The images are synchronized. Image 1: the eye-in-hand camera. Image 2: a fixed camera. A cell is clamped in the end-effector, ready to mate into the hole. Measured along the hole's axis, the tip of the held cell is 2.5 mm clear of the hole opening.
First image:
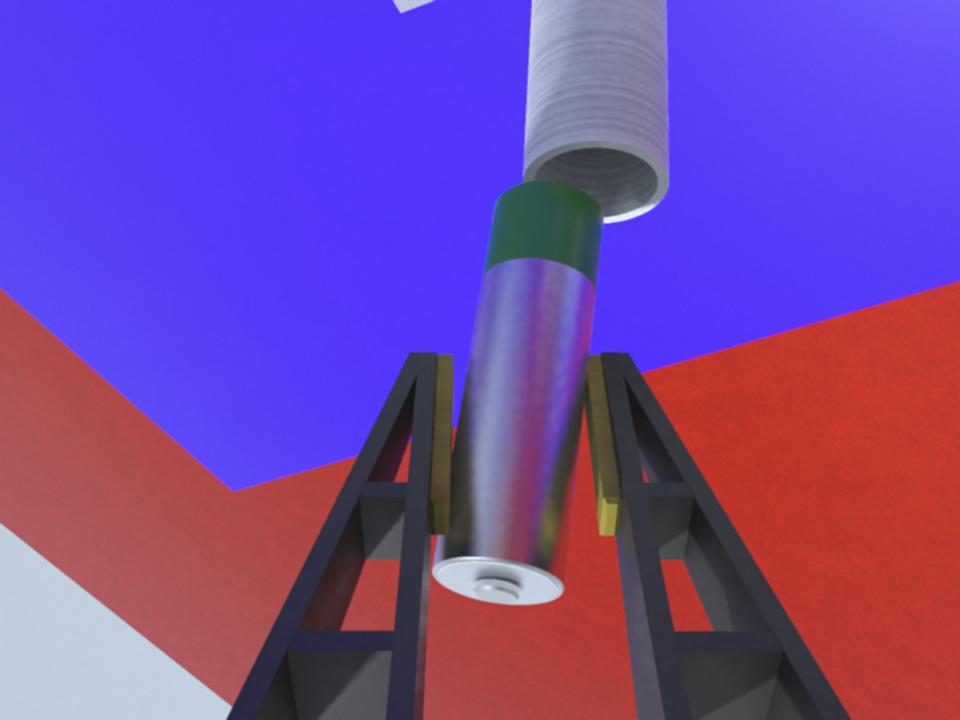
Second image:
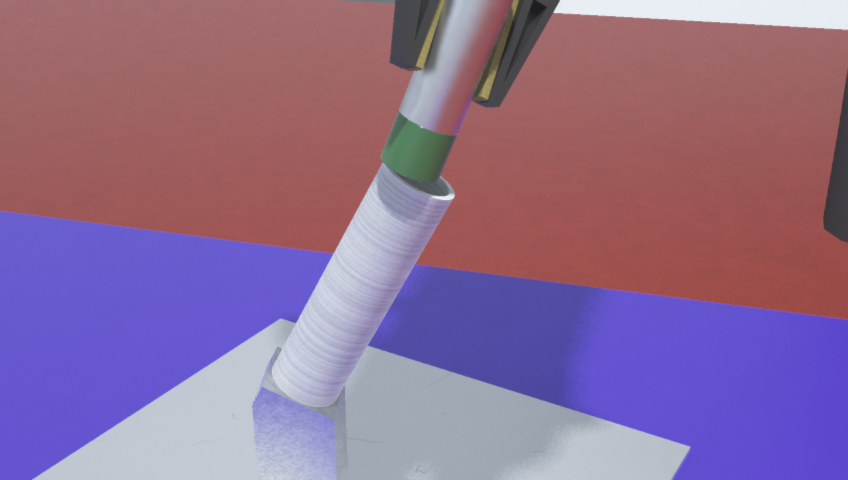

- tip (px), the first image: (549, 214)
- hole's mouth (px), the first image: (595, 184)
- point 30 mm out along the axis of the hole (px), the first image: (591, 401)
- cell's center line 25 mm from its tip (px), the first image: (525, 381)
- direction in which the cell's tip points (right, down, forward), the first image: [0.14, -0.86, 0.49]
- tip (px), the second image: (409, 169)
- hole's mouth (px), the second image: (419, 177)
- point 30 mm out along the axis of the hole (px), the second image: (481, 66)
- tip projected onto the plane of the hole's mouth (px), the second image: (404, 178)
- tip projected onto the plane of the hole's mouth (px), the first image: (549, 197)
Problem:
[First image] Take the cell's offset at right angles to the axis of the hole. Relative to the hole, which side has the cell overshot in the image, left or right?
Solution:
Left
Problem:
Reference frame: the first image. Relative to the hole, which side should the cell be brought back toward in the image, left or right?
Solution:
Right
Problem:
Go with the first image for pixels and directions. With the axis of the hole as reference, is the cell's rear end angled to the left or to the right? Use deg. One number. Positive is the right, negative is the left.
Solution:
-4.4
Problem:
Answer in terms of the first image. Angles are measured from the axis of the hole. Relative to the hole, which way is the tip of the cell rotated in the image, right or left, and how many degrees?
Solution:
Right, 4.4 degrees
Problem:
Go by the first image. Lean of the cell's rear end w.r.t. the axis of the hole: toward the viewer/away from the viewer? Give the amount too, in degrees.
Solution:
5.3° toward
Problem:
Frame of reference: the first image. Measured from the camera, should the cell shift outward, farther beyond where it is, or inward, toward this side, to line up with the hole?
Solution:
Inward
